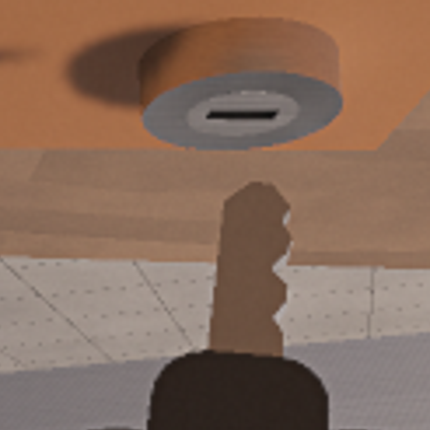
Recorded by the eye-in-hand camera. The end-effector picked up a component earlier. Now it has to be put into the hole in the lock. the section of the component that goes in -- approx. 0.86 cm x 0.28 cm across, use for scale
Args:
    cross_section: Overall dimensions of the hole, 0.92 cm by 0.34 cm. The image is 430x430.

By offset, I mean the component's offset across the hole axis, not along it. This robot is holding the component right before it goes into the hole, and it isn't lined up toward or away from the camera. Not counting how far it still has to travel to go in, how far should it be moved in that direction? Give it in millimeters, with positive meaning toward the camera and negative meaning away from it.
-8 mm
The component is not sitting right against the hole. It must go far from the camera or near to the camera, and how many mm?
Far from the camera, by 8 mm.
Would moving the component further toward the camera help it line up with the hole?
No
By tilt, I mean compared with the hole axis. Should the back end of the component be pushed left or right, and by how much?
Right, 9°
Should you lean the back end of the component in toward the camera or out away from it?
away
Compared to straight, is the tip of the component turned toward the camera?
No
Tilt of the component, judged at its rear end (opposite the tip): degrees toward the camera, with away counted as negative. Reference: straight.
15°
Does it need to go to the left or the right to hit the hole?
left
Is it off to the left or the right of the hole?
right
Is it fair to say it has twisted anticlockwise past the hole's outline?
Yes
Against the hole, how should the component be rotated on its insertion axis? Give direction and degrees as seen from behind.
Clockwise 12°
